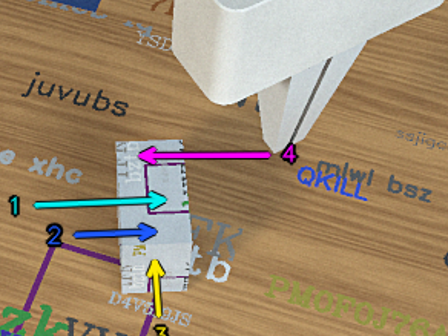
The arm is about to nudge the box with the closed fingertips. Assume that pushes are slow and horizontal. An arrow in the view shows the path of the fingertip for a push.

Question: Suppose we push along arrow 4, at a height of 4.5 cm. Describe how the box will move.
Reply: It slides, and turns counterclockwise by about 40° (seen from above).

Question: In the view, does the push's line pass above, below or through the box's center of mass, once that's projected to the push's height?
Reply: Above it

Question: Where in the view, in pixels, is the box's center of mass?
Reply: (151, 217)

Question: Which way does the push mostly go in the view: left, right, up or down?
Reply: left
